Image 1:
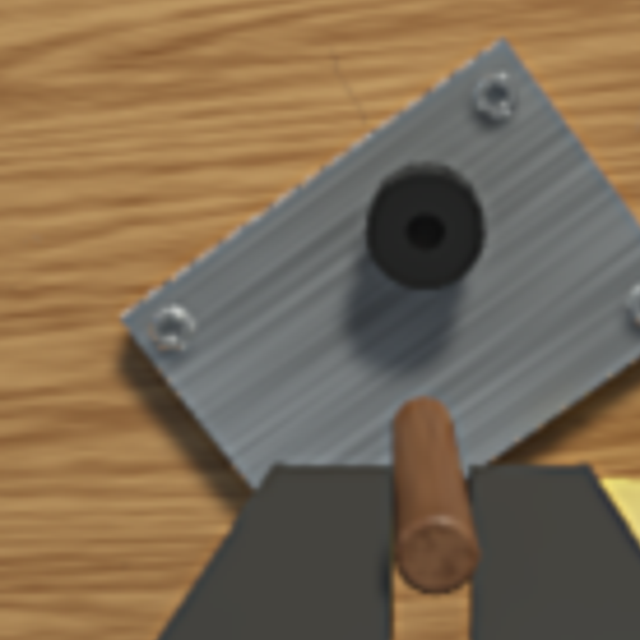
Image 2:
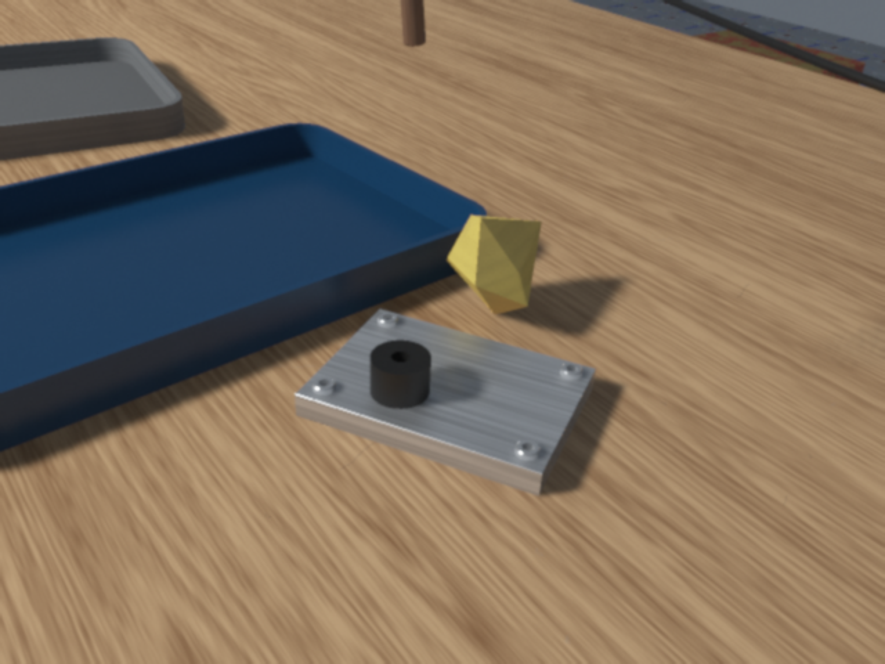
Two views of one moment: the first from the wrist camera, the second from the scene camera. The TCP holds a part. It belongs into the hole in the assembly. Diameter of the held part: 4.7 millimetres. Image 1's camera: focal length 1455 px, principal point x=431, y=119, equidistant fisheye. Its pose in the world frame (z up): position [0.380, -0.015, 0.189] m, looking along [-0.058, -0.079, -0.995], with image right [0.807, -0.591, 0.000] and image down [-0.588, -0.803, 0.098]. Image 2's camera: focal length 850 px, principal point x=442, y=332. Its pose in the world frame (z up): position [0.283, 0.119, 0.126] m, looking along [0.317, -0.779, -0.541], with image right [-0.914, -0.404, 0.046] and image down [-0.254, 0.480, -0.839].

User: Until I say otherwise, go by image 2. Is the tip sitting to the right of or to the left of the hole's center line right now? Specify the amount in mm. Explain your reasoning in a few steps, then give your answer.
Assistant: Tip at x=414, y=43, hole at x=400, y=356
Gap along the axis ≈ 77.2 mm
Pushed straight in, it lands at x=406, y=355
Its miss has a component of 5.6 px right
Scale that way ≈ 3.95 px/mm
Offset = 5.6 / 3.95 = 1.4 mm
Answer: 1.4 mm right
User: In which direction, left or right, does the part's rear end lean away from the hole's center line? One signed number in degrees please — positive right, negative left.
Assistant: -5
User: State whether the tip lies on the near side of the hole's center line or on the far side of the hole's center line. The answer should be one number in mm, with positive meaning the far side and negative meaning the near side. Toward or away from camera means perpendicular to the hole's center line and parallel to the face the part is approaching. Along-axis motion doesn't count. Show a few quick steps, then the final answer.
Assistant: Tip at x=414, y=43, hole at x=400, y=356
Gap along the axis ≈ 77.2 mm
Pushed straight in, it lands at x=406, y=355
Its miss has a component of 1.9 px to the far side
Scale that way ≈ 2.24 px/mm
Offset = 1.9 / 2.24 = 0.8 mm
Answer: +0.8
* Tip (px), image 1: x=422, y=425
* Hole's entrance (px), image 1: x=425, y=232
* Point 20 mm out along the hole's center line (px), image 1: x=424, y=262
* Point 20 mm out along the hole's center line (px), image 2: x=402, y=288
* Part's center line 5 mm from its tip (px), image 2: x=413, y=18
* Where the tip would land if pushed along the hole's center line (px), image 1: x=426, y=244
